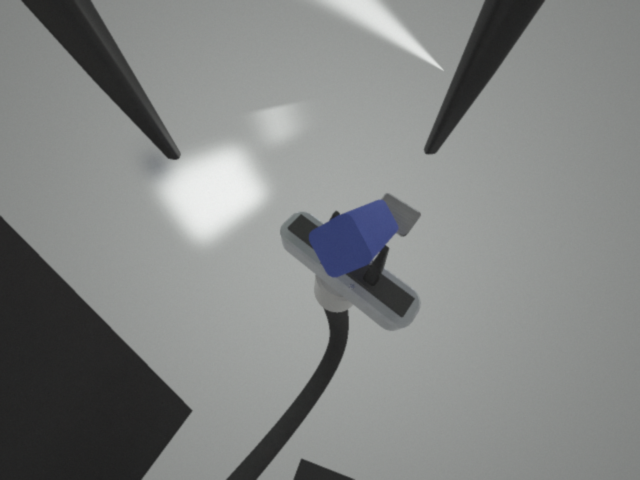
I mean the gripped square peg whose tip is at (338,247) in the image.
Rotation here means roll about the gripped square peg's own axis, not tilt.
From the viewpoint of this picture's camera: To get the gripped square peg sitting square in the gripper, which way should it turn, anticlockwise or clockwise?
Anticlockwise
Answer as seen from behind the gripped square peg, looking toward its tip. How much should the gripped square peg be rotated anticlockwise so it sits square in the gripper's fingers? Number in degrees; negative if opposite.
-28
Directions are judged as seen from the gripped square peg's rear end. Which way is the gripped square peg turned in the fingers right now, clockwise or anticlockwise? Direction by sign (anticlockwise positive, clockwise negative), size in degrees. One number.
+28
